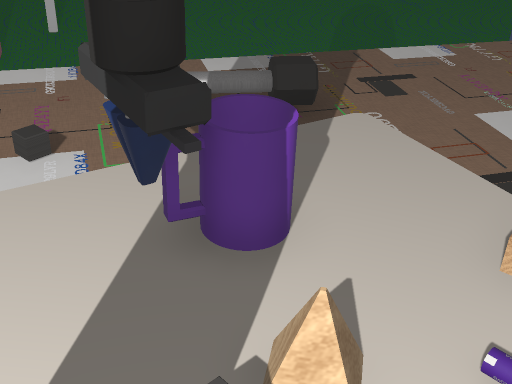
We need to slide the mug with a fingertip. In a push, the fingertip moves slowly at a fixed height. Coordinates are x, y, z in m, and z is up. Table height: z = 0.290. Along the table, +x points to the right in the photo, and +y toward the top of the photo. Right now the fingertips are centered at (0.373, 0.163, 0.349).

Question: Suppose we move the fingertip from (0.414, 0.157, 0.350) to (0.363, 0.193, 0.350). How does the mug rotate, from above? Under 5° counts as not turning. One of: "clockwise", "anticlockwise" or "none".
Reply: clockwise
